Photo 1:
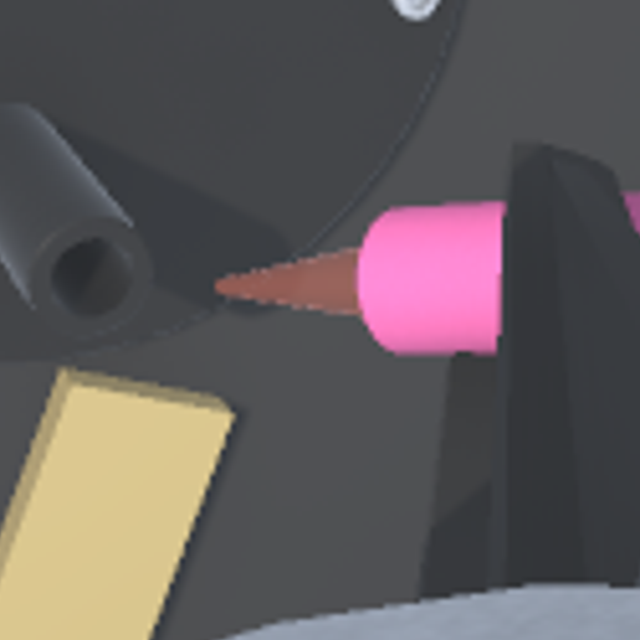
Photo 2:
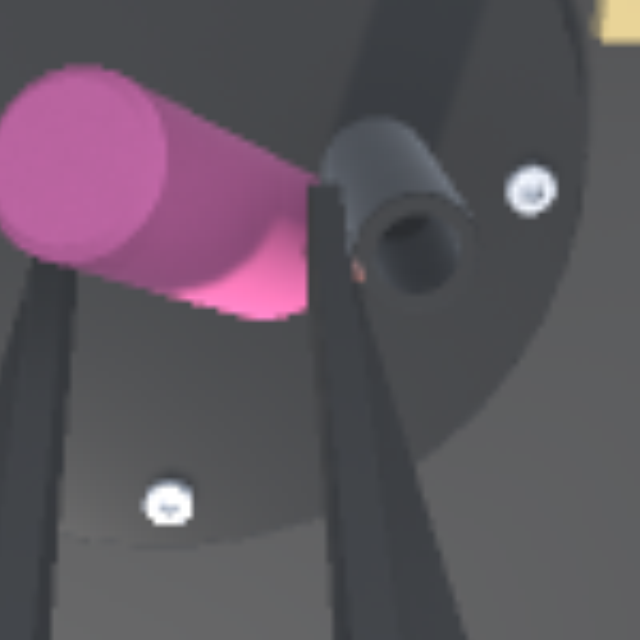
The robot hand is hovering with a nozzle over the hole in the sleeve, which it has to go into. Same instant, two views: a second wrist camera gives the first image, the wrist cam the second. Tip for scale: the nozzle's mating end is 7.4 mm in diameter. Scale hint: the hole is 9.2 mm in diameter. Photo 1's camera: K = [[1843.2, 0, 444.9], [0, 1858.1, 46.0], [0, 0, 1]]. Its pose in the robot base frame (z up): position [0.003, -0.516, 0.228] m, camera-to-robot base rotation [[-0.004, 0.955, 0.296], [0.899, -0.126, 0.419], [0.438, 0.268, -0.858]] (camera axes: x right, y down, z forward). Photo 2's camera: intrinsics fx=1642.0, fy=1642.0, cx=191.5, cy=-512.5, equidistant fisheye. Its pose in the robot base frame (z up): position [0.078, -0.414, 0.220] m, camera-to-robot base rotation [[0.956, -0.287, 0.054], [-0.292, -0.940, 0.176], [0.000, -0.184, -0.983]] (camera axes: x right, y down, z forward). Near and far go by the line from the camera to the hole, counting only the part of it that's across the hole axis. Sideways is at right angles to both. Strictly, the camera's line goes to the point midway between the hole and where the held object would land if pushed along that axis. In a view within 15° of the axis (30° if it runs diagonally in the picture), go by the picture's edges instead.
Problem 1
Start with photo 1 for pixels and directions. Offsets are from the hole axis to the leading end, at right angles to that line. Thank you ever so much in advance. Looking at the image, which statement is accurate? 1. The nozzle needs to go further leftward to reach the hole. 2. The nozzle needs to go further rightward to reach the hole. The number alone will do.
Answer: 1

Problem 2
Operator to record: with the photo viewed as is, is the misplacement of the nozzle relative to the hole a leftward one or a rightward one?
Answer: Rightward

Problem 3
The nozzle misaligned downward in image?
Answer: No
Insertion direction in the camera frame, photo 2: [0.00, 0.18, 0.98]
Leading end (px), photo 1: (221, 286)
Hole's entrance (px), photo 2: (417, 254)
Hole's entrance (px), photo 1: (92, 278)

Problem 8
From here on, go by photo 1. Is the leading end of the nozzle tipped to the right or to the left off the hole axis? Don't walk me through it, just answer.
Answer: Left

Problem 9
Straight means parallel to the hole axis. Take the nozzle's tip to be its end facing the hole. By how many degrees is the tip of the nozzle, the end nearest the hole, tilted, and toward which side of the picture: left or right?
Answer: 29° to the left
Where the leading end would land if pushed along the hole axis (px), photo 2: (337, 215)
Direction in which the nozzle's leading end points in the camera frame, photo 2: [0.41, 0.53, 0.74]
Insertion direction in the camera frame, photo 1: [-0.44, -0.27, 0.86]

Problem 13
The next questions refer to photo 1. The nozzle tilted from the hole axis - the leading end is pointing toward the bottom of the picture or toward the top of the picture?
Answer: Down
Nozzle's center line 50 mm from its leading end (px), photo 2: (118, 182)
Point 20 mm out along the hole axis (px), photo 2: (445, 309)
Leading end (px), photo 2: (358, 274)
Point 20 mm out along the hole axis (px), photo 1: (147, 354)
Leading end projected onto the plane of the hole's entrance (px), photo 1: (152, 207)
